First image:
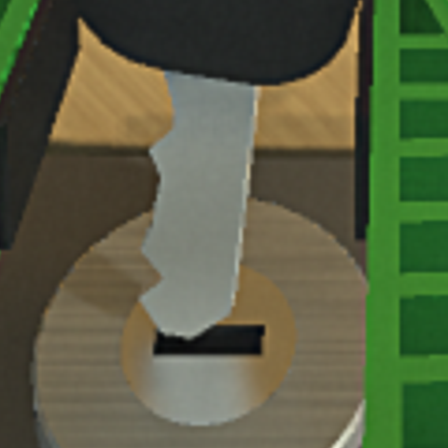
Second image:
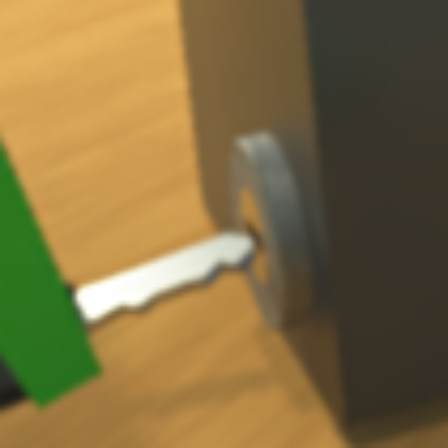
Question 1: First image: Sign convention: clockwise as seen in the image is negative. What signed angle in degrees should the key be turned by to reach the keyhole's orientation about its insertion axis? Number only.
8

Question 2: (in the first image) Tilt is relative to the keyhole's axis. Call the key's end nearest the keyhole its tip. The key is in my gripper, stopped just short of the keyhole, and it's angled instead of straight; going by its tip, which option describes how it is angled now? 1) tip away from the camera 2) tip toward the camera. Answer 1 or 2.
2

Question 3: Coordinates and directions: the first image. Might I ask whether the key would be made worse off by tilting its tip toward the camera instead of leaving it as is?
Yes

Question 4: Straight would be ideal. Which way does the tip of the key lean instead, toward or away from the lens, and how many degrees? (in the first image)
Toward the lens, 11°

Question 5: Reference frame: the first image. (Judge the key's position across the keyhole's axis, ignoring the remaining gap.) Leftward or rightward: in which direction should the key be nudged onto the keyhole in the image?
Rightward

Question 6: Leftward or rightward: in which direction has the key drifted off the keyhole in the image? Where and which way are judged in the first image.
Leftward

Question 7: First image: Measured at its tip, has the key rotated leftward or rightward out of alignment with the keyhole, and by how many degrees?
Leftward, 5°

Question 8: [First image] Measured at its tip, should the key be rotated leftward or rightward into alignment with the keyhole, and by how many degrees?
Rightward, 5°

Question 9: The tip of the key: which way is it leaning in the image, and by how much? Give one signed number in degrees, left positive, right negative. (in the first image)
5°

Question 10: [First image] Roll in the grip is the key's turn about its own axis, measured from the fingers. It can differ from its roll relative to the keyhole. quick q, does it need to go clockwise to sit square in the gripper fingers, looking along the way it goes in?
no

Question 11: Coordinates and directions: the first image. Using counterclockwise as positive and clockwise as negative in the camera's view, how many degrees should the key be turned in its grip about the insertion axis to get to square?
+7°

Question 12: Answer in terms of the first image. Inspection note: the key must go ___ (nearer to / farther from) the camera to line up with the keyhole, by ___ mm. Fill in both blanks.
Nearer to, 1.0 mm

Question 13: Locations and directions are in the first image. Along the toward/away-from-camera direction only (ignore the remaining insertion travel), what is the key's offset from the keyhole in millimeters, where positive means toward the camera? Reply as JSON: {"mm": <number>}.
{"mm": -1.0}

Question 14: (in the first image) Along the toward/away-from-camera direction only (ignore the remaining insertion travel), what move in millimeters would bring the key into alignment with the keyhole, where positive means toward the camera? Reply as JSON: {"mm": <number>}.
{"mm": 1.0}
